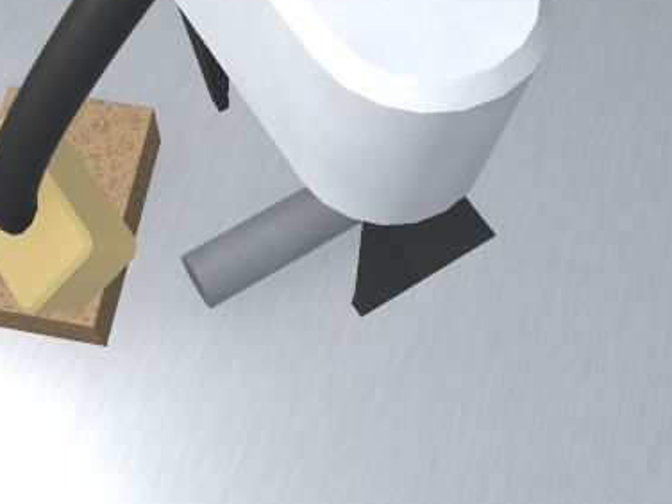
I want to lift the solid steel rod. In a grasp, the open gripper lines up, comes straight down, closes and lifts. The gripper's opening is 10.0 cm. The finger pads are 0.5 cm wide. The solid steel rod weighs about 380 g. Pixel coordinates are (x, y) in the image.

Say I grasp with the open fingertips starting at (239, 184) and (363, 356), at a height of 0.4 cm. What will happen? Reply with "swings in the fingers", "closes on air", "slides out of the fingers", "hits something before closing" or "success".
success
